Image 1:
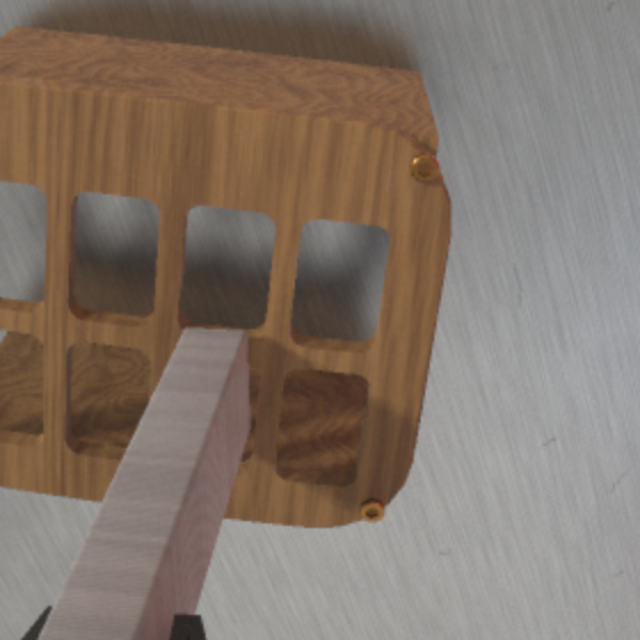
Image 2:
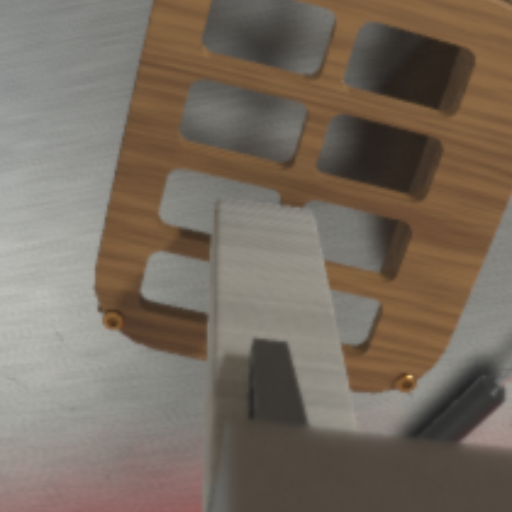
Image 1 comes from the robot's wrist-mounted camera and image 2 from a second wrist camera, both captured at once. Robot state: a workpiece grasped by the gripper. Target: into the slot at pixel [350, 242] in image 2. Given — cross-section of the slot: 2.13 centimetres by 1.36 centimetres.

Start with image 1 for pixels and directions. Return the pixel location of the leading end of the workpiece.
[217, 379]
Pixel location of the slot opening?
[225, 275]
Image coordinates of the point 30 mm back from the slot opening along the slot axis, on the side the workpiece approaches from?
[202, 367]
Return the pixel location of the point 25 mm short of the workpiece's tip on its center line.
[185, 463]
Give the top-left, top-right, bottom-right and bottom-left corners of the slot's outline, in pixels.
[185, 203], [277, 214], [263, 342], [176, 332]
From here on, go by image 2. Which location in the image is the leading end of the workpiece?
[261, 228]
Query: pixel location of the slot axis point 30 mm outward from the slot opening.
[366, 331]
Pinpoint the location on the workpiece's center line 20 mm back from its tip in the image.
[265, 276]
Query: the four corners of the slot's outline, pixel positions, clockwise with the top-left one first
[305, 197], [416, 224], [393, 286], [285, 261]
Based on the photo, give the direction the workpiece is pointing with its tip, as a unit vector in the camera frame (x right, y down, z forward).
[-0.02, -0.47, 0.88]
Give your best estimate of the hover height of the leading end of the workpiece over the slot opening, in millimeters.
2
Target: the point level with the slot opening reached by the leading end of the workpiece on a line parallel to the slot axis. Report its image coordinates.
[261, 223]
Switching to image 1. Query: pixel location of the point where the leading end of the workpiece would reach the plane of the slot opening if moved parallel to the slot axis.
[218, 373]
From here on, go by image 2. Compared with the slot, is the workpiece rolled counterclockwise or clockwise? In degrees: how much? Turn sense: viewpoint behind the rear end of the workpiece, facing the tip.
6° counterclockwise
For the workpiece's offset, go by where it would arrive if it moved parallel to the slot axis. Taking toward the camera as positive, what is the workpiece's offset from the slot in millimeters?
6 mm
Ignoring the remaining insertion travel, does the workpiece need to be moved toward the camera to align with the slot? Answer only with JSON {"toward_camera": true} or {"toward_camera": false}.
{"toward_camera": false}
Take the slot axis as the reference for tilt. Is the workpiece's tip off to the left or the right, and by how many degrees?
The left, 2°
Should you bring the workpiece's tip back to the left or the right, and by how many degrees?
The right, 2°
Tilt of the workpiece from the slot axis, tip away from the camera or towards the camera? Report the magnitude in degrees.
4° away
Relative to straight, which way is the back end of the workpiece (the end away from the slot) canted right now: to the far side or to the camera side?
Camera side
